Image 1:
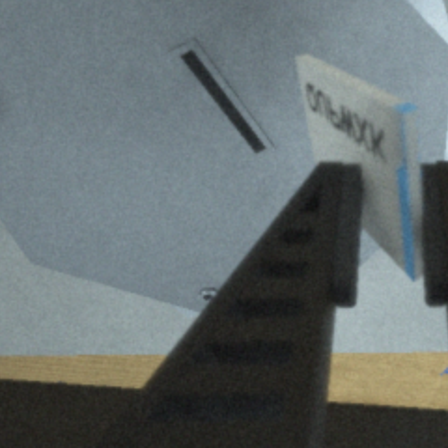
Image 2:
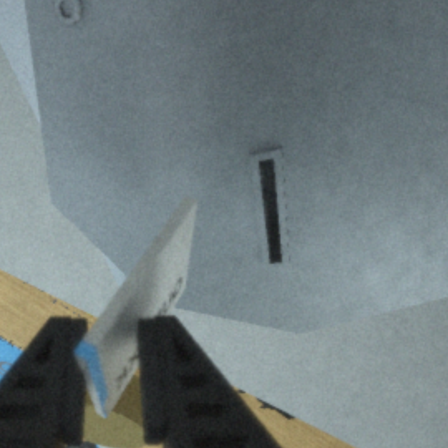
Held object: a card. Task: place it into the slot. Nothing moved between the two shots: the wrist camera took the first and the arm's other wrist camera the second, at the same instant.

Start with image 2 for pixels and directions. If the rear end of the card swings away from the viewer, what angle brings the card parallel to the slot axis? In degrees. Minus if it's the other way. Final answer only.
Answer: -6
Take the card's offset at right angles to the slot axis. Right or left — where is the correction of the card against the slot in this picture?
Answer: Right
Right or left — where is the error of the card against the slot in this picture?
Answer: Left
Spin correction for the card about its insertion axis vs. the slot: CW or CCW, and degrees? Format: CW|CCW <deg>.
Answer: CCW 20
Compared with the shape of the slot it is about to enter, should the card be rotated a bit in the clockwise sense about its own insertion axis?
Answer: No
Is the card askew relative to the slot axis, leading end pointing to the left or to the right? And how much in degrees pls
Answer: right, 17°
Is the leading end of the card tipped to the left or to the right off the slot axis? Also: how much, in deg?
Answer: right, 17°
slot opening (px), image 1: (227, 106)
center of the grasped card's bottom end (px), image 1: (312, 122)
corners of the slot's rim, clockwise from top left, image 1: (179, 56), (192, 49), (266, 148), (255, 153)
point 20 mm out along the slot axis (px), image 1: (221, 165)
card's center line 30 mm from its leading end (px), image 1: (406, 196)
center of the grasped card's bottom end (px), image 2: (185, 248)
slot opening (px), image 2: (271, 217)
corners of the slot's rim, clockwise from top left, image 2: (258, 161), (273, 158), (282, 262), (269, 263)
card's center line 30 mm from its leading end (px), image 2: (99, 380)
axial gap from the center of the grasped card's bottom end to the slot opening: 0.0124 m
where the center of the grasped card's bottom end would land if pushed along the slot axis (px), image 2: (193, 209)
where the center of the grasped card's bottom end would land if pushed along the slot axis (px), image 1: (305, 91)
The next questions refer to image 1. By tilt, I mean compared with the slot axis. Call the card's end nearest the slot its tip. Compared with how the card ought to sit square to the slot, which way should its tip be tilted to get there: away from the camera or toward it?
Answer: Toward it
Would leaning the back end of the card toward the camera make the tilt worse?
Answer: Yes
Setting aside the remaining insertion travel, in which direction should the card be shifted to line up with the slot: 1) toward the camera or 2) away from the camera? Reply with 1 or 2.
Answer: 2
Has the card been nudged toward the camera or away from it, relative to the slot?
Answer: Toward it
